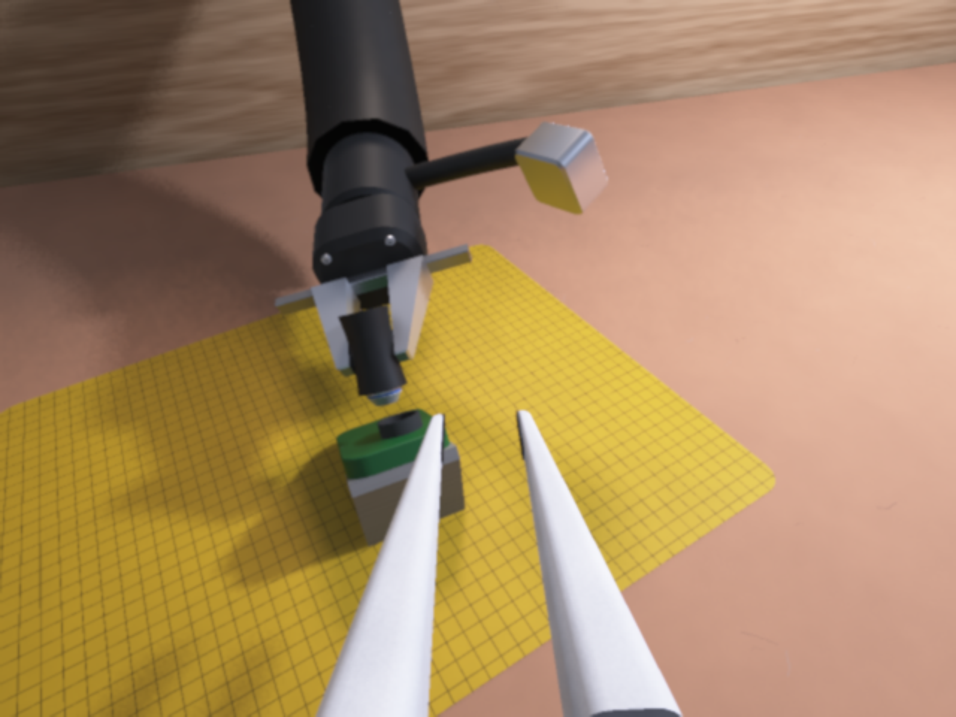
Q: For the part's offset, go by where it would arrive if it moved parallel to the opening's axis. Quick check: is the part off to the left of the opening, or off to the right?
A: It's off to the left.

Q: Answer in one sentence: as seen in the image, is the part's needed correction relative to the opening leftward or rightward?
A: Its needed correction is rightward.

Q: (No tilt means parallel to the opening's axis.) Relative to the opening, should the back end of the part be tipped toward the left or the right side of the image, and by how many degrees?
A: Toward the left side, 2 degrees

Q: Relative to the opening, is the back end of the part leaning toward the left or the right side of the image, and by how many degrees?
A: Toward the right side, 2 degrees
